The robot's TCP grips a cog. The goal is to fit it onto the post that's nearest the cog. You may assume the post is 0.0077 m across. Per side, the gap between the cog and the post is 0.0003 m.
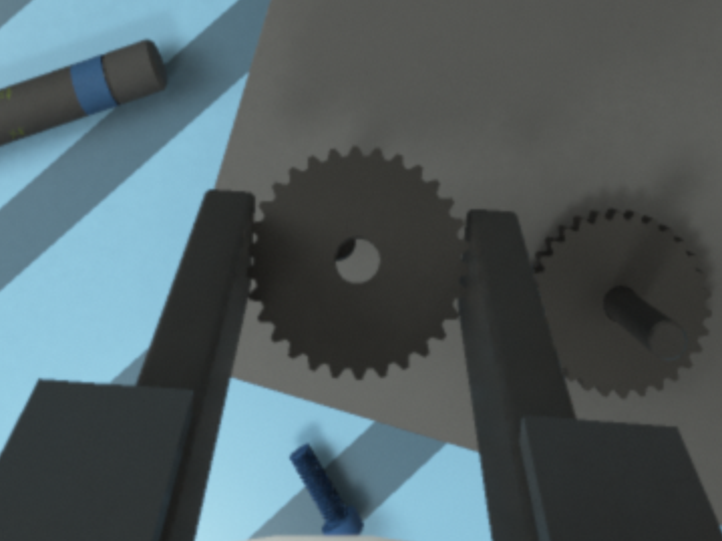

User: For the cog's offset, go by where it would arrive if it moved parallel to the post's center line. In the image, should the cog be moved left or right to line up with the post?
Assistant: Left
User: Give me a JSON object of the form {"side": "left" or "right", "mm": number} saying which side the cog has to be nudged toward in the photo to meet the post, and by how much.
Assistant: {"side": "left", "mm": 4.1}
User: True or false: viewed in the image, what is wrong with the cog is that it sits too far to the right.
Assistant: True
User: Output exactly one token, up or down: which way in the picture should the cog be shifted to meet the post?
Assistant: up
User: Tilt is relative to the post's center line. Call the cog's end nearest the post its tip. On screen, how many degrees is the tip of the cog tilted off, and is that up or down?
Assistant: 12°, down
